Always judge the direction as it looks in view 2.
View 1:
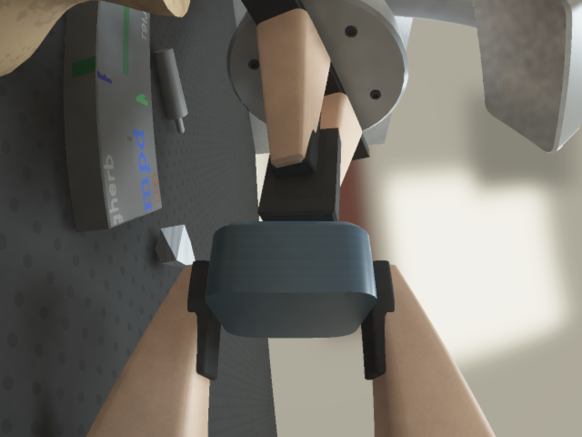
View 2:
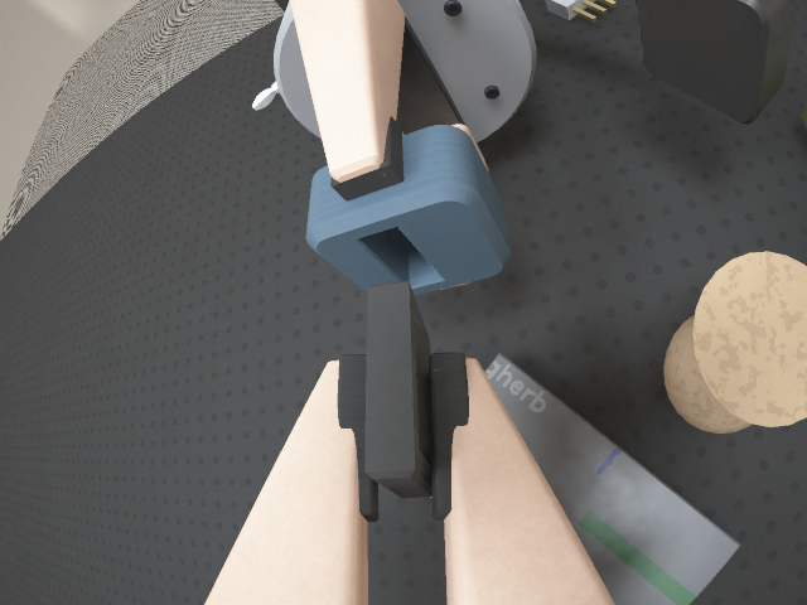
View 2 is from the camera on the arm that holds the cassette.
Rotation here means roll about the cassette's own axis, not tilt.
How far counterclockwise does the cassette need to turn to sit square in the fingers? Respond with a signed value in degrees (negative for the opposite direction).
-12
